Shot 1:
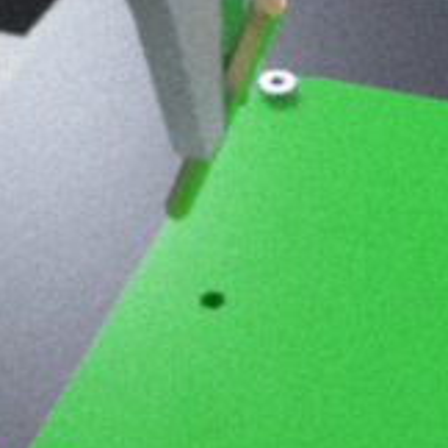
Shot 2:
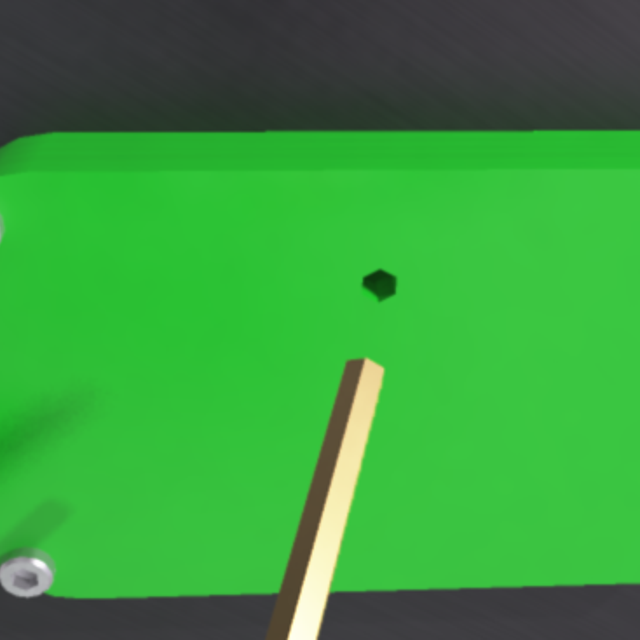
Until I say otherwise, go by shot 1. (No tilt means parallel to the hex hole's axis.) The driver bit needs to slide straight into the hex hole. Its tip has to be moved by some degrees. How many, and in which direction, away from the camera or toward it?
26 degrees, toward the camera.
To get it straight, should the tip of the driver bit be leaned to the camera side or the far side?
Lean it 26° to the camera side.
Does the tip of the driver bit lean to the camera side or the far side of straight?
It leans to the far side, by 26°.
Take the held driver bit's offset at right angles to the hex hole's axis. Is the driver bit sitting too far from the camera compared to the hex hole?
No
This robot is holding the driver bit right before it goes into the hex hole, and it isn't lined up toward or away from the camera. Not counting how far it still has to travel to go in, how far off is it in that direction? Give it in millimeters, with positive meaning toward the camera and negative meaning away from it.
+2.0 mm
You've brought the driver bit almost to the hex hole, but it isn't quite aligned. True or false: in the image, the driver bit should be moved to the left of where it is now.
False
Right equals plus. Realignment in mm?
4.2 mm
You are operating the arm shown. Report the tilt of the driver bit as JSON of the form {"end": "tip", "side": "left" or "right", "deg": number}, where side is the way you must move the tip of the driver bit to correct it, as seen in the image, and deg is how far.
{"end": "tip", "side": "right", "deg": 12}
